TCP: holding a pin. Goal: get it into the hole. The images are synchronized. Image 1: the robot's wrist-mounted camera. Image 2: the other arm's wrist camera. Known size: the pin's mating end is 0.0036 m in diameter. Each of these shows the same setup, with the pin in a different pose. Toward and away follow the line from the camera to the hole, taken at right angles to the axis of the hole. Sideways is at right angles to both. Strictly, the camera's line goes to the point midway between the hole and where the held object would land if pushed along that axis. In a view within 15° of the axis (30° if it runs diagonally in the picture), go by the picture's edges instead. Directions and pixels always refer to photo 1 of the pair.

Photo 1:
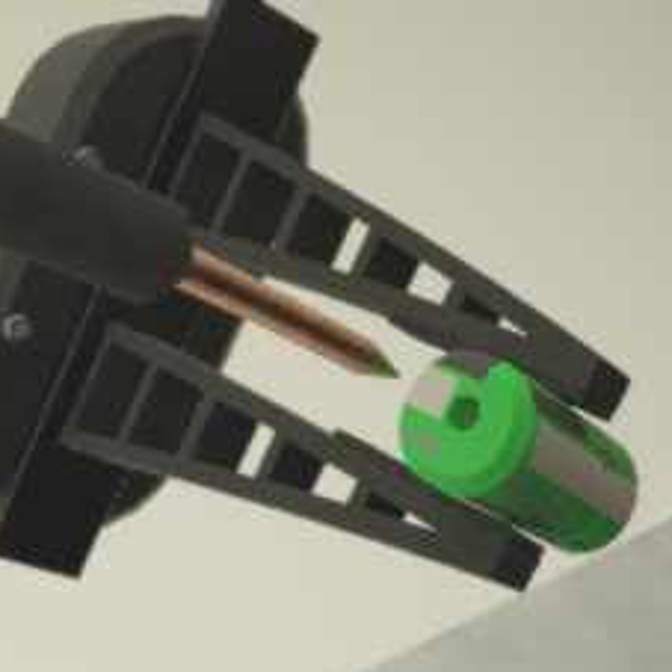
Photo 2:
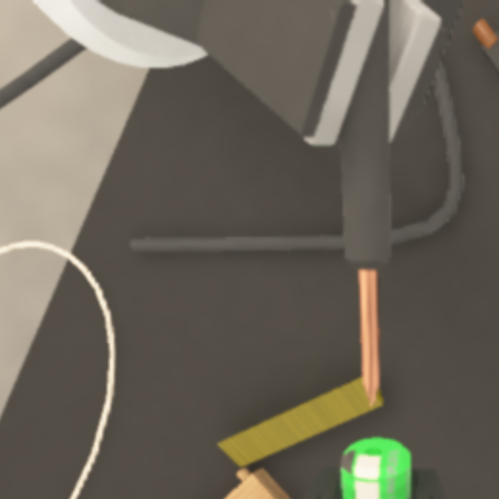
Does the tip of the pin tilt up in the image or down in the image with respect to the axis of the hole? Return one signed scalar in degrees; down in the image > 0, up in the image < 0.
0
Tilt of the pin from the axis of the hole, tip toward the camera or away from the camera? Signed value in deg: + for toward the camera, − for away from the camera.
0
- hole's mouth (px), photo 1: (463, 413)
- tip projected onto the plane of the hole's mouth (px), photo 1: (463, 413)

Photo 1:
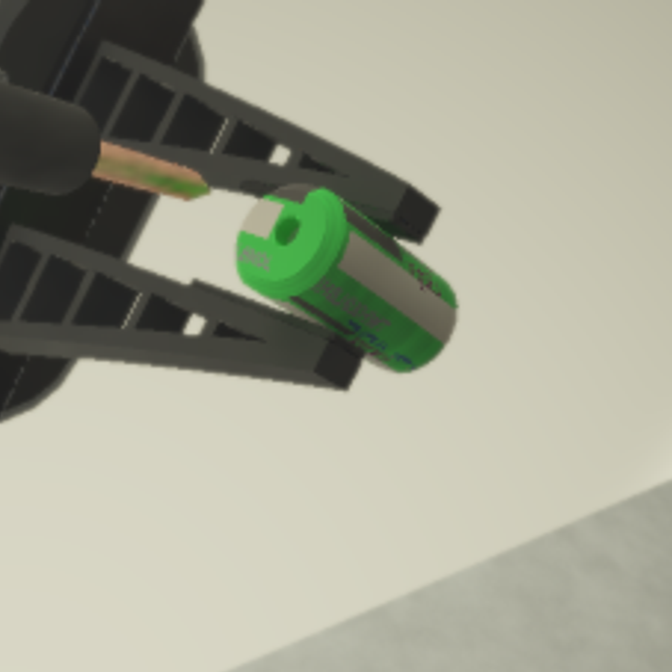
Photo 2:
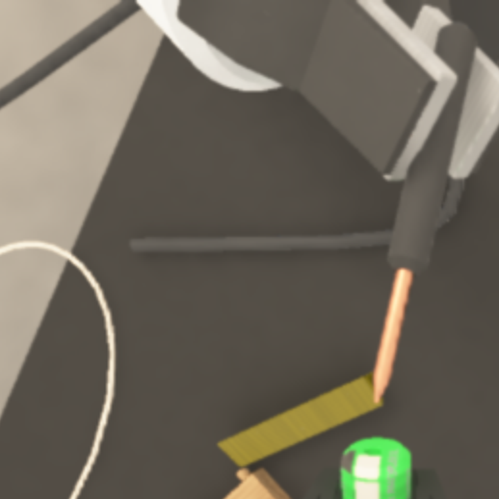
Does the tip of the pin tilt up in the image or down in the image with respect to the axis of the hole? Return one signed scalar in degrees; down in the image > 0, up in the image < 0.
-7
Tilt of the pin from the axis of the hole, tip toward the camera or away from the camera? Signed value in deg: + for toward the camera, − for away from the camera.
-29
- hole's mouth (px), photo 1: (286, 230)
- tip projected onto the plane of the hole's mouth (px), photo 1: (279, 236)

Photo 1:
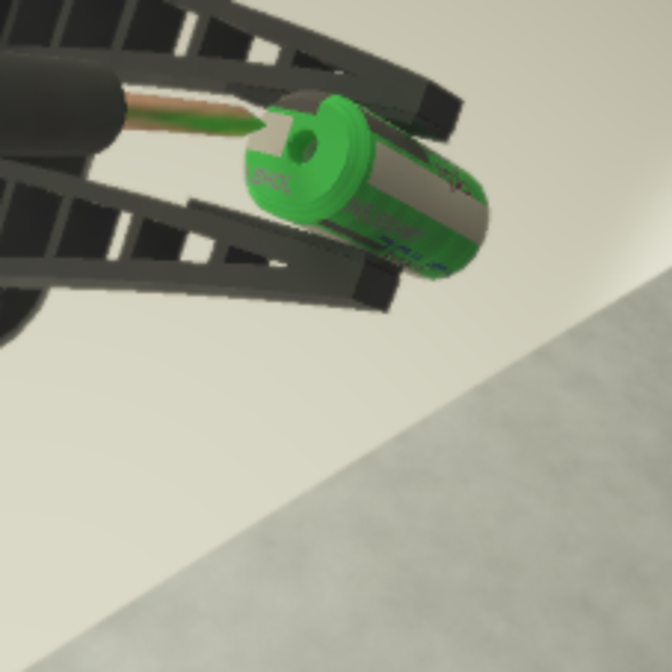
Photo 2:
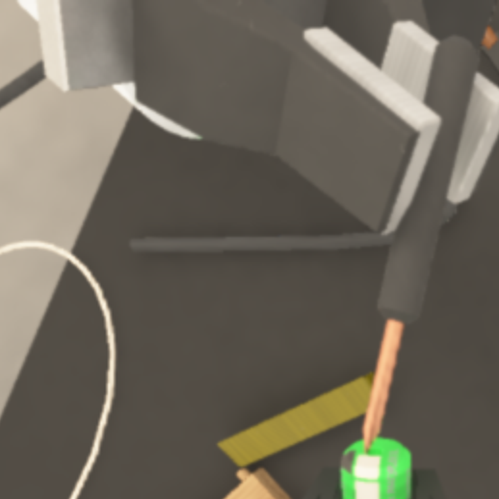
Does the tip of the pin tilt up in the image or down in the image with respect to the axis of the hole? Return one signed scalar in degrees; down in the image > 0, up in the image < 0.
-10
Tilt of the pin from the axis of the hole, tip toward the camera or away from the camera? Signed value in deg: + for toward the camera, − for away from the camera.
-19
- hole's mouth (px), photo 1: (301, 146)
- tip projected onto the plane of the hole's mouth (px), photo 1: (274, 129)

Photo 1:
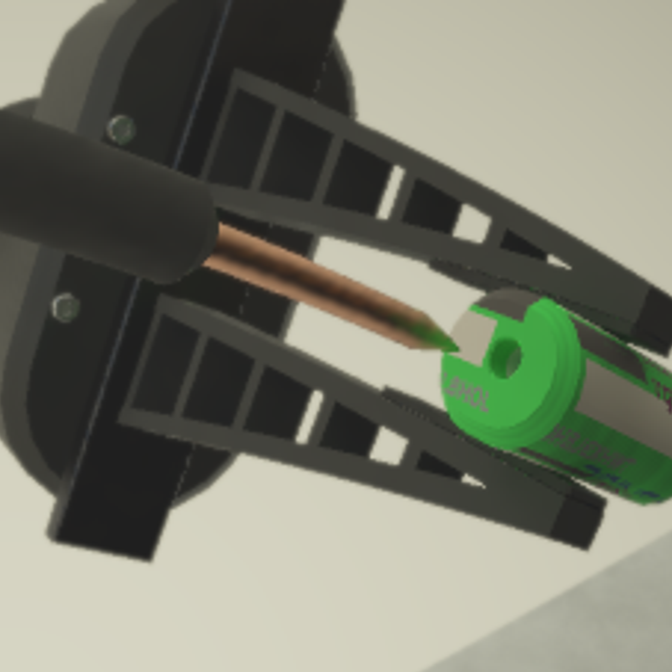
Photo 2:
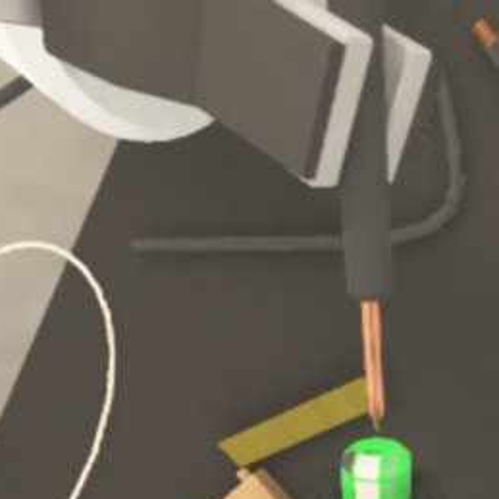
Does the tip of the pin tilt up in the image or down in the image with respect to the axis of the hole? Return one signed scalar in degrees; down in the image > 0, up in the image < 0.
1
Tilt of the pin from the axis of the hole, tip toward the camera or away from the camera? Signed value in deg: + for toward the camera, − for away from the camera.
2
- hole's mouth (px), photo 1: (504, 357)
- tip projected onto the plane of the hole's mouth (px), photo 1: (495, 366)

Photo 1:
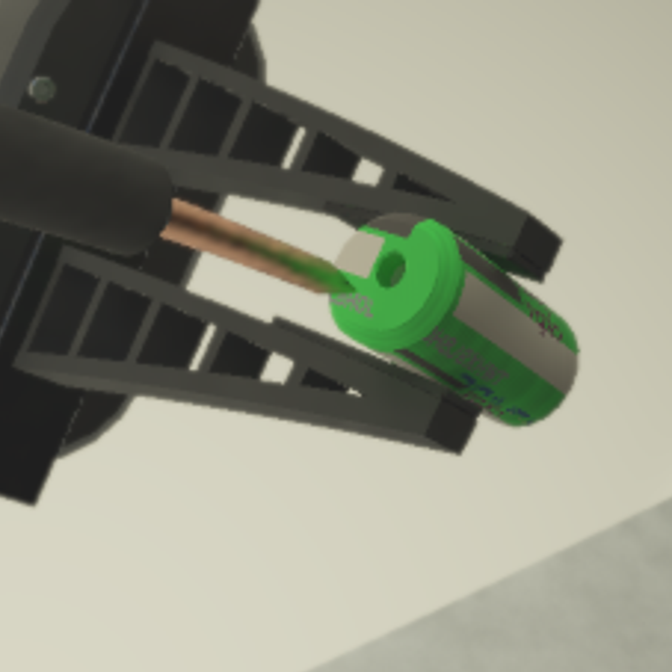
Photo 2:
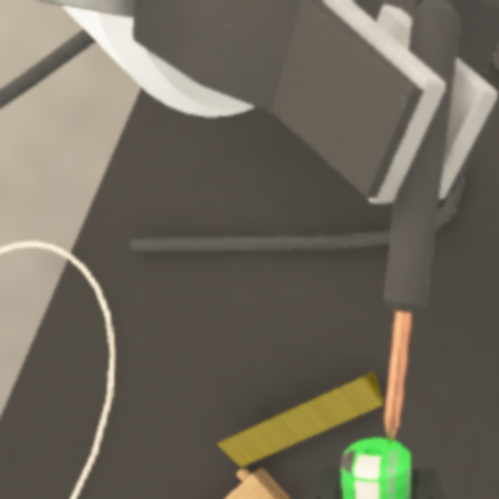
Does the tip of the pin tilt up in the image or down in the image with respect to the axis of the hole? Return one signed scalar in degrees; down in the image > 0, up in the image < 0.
-5
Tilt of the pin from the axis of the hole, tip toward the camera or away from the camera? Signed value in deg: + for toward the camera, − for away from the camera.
-10
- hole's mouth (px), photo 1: (389, 269)
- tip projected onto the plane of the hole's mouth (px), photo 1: (369, 299)

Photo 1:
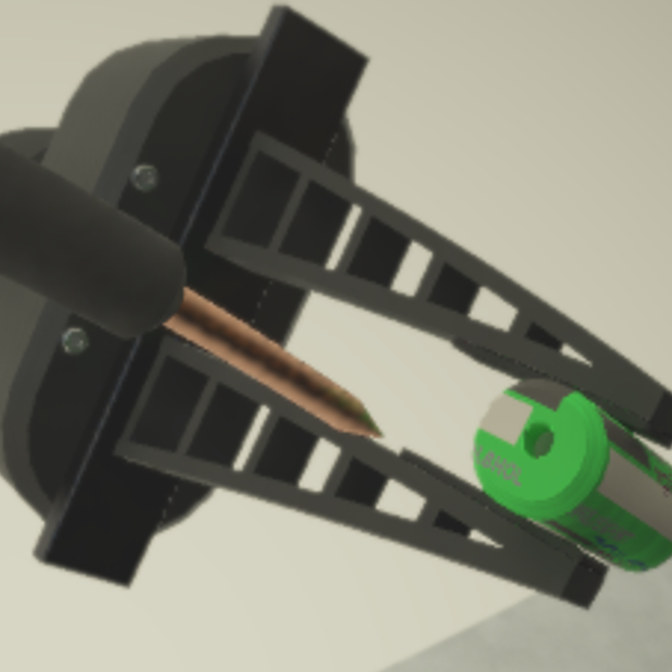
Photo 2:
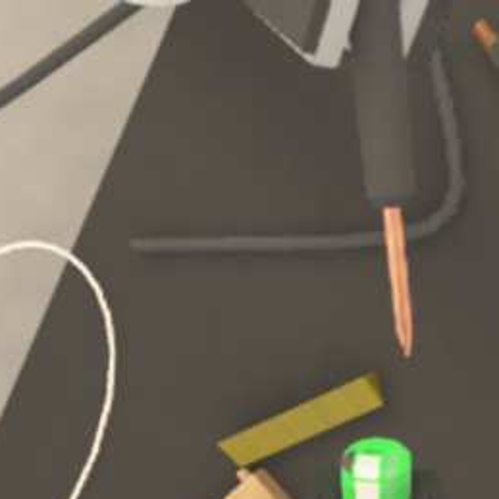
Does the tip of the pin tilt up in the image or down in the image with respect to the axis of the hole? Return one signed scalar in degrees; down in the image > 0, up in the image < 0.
6
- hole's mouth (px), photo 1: (537, 440)
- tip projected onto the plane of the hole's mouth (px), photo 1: (504, 499)
